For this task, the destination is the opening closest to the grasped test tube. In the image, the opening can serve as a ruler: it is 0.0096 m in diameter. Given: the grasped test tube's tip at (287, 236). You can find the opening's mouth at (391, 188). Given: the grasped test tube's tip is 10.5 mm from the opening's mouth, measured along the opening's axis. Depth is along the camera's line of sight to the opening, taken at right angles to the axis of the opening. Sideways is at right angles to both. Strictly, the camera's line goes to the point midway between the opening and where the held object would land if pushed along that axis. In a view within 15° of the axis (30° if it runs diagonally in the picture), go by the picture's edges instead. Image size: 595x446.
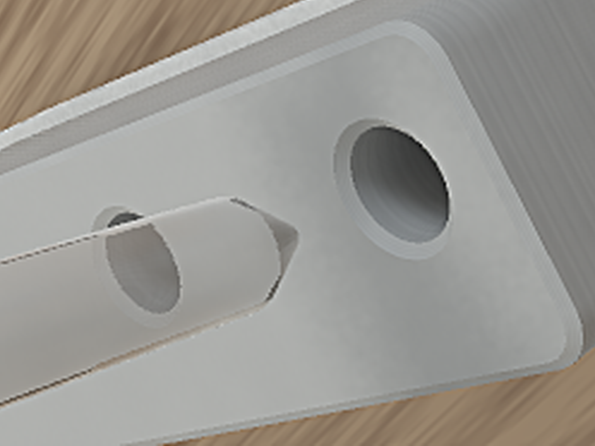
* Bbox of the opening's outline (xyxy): [343, 130, 442, 247]
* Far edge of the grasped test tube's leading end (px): (277, 242)
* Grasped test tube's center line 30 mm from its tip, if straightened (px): (11, 404)
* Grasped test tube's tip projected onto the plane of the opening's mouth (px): (368, 187)
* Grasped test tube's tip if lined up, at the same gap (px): (310, 239)
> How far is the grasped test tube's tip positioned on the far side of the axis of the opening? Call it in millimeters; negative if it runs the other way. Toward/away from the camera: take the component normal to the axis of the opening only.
2
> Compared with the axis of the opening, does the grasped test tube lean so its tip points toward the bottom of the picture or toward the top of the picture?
Down
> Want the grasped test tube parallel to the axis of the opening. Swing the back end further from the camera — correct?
Yes
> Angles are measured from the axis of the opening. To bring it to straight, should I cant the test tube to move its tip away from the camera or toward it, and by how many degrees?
Tip toward the camera, 13°
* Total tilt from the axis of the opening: 15°
